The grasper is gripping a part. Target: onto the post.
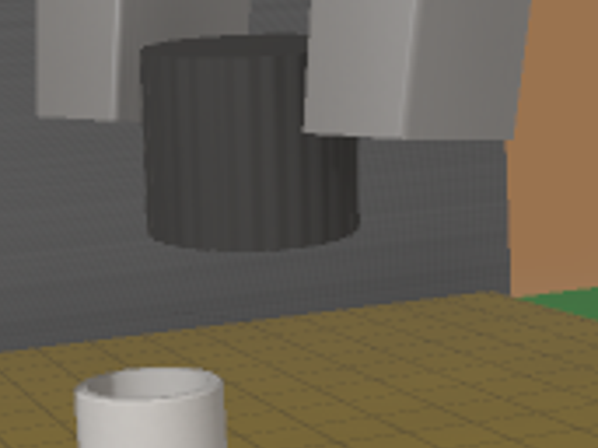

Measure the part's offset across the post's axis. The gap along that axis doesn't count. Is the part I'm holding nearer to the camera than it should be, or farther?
It's farther than it should be.
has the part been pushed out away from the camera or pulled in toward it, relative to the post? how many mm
pushed out away from the camera, 8.3 mm
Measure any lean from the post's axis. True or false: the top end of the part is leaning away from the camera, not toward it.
False
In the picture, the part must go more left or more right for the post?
More left
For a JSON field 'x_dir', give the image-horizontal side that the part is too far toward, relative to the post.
right
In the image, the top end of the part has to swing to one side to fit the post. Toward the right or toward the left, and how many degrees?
Toward the left, 2°
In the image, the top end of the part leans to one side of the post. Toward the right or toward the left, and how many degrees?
Toward the right, 2°
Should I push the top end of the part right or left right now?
Left
